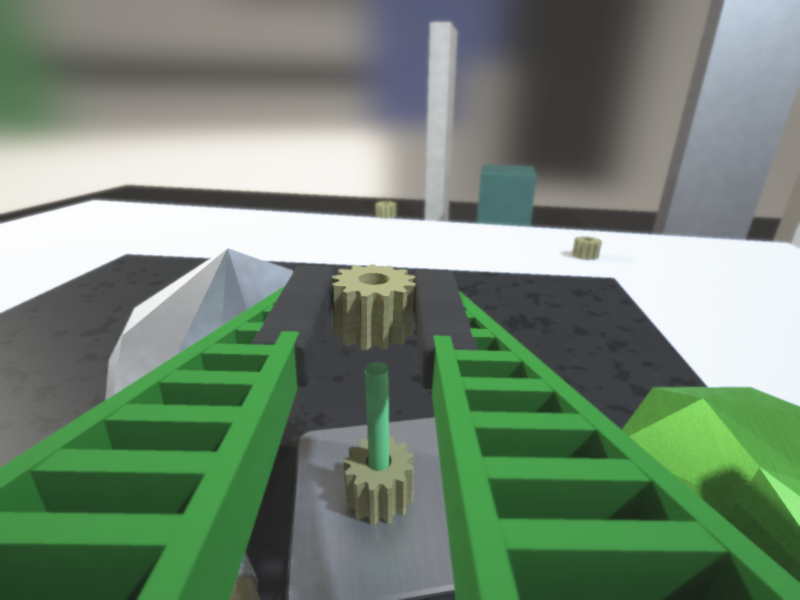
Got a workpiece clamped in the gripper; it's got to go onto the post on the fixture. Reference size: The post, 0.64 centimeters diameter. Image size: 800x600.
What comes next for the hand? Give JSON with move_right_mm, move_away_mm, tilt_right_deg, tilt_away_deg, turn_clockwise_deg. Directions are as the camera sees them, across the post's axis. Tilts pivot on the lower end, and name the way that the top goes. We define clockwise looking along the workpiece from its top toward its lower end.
{"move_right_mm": 0.7, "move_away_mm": -2.0, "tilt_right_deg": -2, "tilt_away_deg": 0, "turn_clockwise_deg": 0}
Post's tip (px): (376, 368)
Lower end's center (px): (373, 328)
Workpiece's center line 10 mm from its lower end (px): (373, 294)
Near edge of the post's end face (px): (376, 375)
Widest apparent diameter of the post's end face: 23 px
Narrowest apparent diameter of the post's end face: 13 px
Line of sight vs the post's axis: 55°
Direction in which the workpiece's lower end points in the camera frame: [-0.04, 0.91, 0.40]
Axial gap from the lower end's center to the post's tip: 11.6 mm
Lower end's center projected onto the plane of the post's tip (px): (374, 364)
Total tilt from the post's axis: 2°
